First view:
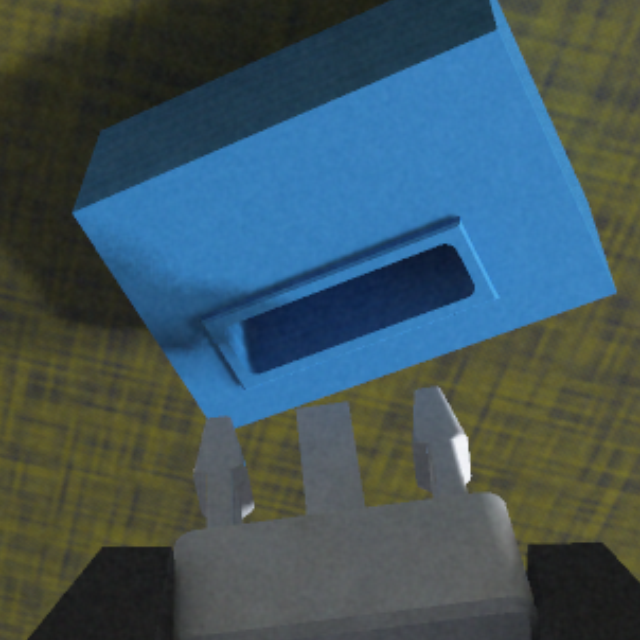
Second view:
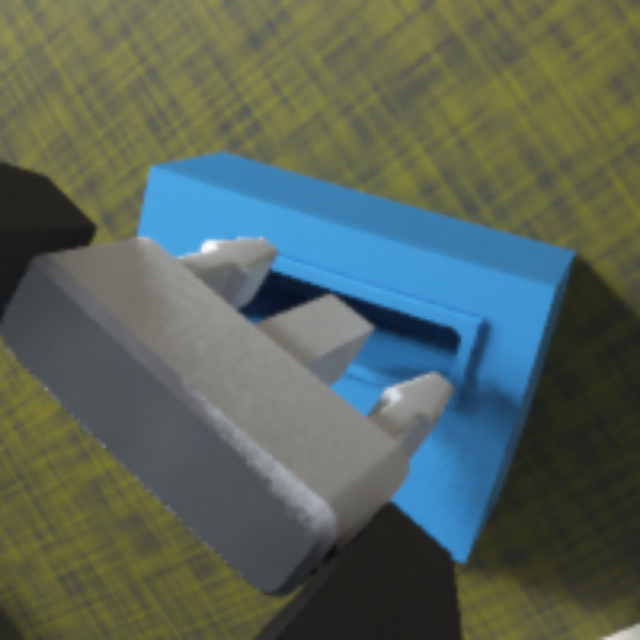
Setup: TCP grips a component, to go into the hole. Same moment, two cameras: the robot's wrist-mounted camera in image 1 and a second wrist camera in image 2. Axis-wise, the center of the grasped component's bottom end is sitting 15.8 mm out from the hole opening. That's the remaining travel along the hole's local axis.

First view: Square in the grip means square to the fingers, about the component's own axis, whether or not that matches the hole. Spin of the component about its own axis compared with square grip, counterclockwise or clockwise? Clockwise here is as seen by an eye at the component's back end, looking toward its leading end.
counterclockwise
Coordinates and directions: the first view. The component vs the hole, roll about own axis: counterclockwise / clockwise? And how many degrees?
clockwise, 18°
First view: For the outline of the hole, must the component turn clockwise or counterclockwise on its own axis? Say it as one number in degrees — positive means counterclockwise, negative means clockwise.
+18
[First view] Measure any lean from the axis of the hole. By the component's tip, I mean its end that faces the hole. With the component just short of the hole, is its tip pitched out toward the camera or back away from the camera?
Back away from the camera
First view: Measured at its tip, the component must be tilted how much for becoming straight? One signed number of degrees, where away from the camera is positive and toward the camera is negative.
-2°
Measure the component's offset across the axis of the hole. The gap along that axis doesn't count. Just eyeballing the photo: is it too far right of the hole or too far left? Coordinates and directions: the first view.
It's too far left.
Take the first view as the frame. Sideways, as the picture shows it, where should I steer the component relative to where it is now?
Further right
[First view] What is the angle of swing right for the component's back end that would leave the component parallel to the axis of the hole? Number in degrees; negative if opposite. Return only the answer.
-5
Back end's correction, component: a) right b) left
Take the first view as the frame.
b
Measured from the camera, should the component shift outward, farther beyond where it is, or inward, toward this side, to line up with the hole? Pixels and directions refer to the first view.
Inward
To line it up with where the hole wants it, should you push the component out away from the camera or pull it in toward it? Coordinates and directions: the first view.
Pull in
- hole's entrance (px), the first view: (347, 311)
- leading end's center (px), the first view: (325, 427)
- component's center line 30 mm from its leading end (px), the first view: (350, 613)
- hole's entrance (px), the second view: (335, 324)
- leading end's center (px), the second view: (337, 336)
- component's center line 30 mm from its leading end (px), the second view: (188, 406)
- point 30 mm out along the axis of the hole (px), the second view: (234, 395)
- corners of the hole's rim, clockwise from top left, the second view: (231, 255), (463, 331), (445, 394), (217, 315)
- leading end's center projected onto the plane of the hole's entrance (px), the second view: (379, 304)
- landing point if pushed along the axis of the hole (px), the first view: (327, 349)
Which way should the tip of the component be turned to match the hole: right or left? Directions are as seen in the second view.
Left
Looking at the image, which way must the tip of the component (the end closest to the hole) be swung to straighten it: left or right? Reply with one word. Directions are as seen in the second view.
left
